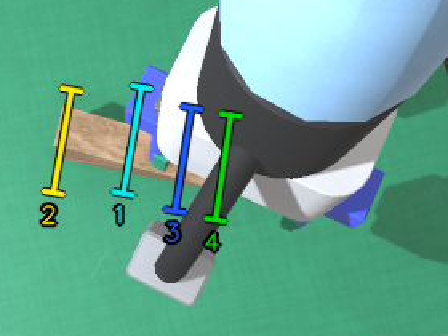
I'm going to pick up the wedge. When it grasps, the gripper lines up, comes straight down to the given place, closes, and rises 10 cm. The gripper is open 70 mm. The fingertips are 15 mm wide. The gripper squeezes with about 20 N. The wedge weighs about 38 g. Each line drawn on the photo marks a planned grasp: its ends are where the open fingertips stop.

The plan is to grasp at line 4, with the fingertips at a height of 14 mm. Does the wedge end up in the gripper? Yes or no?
No
